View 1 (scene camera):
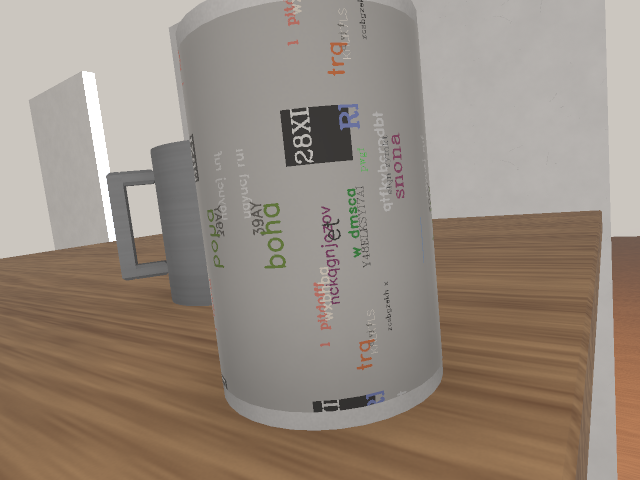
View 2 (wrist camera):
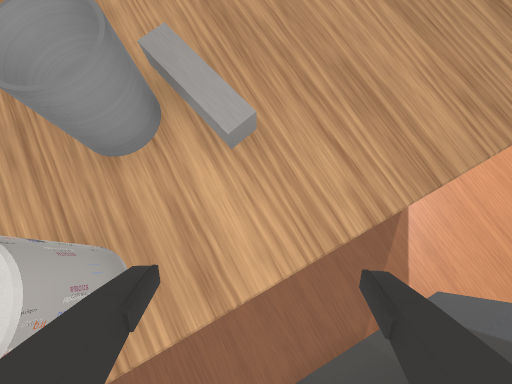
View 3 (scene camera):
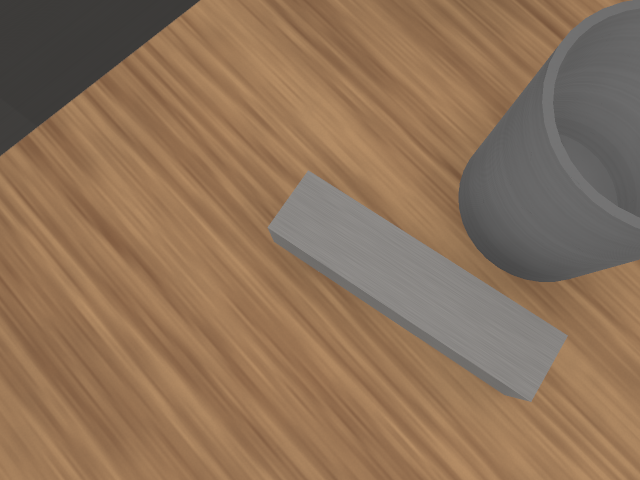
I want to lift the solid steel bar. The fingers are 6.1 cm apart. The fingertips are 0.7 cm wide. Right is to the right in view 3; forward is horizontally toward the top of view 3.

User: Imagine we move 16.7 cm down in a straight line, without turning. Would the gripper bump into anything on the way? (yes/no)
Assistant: yes
